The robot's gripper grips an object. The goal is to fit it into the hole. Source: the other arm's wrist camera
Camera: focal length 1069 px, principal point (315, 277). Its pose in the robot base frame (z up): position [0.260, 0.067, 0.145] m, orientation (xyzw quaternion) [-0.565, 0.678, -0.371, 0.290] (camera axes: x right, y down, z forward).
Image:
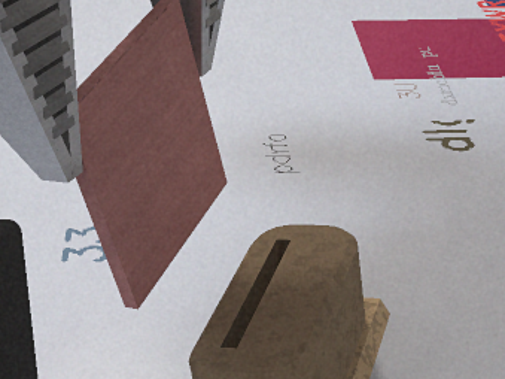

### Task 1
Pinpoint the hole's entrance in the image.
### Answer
(258, 289)
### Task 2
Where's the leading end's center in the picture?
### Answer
(179, 242)
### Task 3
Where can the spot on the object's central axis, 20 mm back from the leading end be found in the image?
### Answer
(153, 162)
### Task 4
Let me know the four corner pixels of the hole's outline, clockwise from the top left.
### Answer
(276, 239), (291, 239), (236, 348), (220, 347)
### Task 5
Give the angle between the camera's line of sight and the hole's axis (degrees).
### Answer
58
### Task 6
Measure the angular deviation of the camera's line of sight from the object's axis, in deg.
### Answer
52
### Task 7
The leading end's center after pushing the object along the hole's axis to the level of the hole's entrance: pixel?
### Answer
(188, 285)
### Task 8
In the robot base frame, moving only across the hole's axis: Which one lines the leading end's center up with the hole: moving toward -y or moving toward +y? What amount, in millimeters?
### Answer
13.5 mm -y
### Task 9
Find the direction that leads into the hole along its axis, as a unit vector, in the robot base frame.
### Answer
[-0.06, -0.13, -0.99]
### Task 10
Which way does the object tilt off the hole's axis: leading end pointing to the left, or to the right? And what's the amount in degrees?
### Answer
4° right
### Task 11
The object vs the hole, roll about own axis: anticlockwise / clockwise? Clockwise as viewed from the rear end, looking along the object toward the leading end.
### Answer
clockwise
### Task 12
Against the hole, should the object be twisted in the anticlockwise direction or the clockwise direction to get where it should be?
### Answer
anticlockwise
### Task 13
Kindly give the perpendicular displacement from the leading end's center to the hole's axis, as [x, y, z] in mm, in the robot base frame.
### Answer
[-6.9, -13.5, 2.2]
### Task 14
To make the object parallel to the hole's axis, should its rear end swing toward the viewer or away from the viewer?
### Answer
away
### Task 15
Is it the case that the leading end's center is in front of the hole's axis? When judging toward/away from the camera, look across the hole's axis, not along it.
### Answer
no
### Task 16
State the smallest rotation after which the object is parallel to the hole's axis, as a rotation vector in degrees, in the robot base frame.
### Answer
[4, 9, -1]
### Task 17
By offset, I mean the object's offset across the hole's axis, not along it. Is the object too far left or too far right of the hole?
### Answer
left
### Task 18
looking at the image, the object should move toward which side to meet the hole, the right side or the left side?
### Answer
the right side
